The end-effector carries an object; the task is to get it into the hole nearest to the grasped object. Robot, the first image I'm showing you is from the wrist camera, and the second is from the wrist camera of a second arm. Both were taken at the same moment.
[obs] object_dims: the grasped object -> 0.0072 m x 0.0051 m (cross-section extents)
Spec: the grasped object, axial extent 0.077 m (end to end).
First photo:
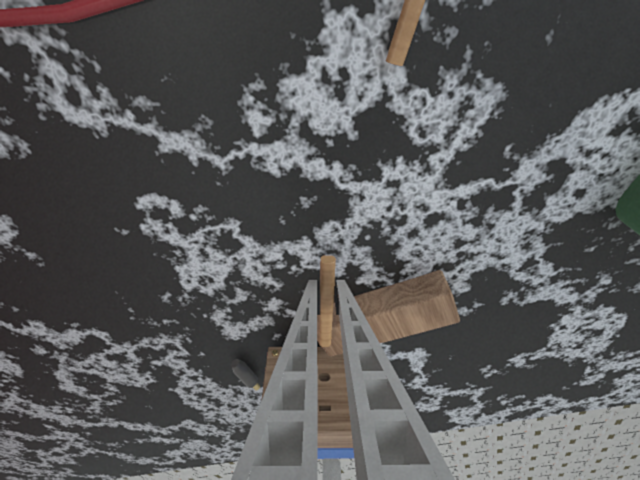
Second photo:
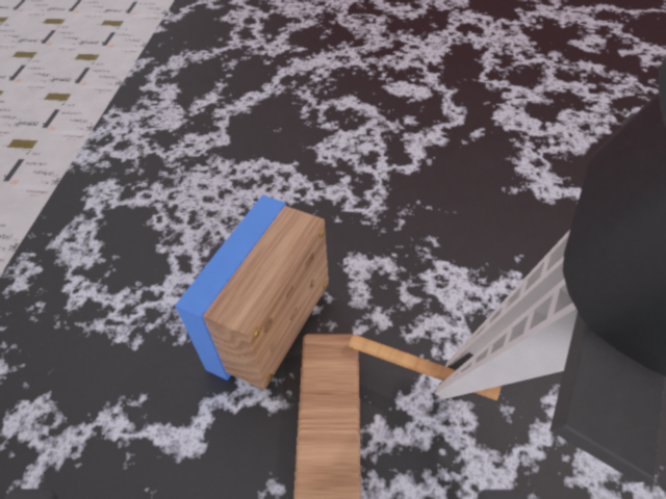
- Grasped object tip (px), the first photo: [325, 343]
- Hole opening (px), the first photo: [324, 377]
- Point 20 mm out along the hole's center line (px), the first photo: [324, 360]
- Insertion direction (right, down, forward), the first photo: [-0.01, 0.79, 0.62]
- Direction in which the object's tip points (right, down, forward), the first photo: [-0.01, 0.73, 0.69]
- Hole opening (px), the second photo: [293, 313]
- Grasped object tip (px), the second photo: [351, 340]
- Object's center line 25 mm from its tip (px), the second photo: [396, 356]
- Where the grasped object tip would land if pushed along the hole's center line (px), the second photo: [294, 316]
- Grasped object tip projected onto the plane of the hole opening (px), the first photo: [324, 373]
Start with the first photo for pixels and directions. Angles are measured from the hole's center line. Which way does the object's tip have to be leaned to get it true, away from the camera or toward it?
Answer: Toward
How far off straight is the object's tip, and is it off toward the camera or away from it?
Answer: 5.3°, away from the camera
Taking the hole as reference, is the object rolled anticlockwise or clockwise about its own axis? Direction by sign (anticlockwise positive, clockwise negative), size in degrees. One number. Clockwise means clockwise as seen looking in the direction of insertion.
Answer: 0.0
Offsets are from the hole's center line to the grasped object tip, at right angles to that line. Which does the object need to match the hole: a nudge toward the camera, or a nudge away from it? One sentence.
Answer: It needs a nudge toward the camera.
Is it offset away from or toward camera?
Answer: Away
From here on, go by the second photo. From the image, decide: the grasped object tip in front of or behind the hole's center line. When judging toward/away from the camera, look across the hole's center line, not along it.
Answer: Behind
